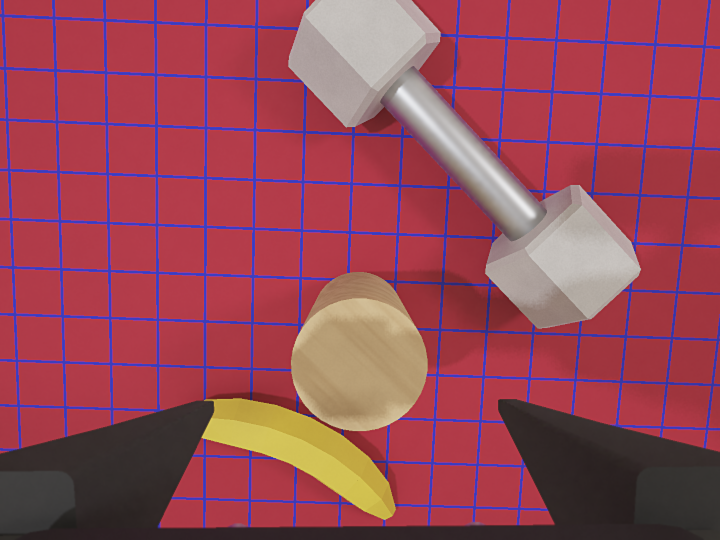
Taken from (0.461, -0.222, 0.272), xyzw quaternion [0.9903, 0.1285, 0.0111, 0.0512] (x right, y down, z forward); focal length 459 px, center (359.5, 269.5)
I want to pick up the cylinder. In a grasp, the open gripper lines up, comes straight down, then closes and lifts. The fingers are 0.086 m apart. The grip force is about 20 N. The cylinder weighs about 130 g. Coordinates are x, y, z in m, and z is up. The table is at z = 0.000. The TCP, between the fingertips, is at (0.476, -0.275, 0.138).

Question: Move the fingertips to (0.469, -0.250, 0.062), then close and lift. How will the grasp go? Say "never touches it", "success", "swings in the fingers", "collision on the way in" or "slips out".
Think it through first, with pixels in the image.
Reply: Open fingertips: (263, 286) and (449, 285)
Their height above the table: 0.062 m
Way in: clear.
The fingers overlap it by 0.033 m from their tips.
They meet a corner or a slope.
That's too steep for friction to hold.
Answer: slips out

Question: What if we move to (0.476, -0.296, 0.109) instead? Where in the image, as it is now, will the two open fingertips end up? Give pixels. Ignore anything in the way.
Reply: (225, 427) and (458, 425)

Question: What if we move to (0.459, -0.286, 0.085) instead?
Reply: (208, 371) and (414, 370)

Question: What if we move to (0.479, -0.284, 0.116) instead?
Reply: (236, 406) and (479, 404)

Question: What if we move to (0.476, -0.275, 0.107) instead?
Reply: (239, 373) and (472, 372)

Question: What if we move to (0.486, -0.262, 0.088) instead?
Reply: (282, 334) and (493, 333)
